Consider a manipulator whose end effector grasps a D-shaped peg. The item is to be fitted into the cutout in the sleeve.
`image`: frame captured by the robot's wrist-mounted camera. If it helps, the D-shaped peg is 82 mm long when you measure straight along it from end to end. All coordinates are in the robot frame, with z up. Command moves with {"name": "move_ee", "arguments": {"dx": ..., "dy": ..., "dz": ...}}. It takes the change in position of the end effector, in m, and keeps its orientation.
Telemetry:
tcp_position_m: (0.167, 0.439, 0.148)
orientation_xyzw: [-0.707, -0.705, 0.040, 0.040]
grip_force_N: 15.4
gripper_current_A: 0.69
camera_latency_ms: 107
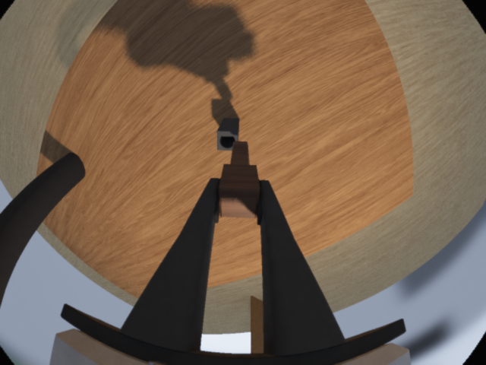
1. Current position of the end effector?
(0.167, 0.439, 0.148)

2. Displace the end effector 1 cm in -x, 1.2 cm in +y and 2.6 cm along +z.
{"name": "move_ee", "arguments": {"dx": -0.010, "dy": 0.012, "dz": 0.026}}

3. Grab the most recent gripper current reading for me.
0.69 A
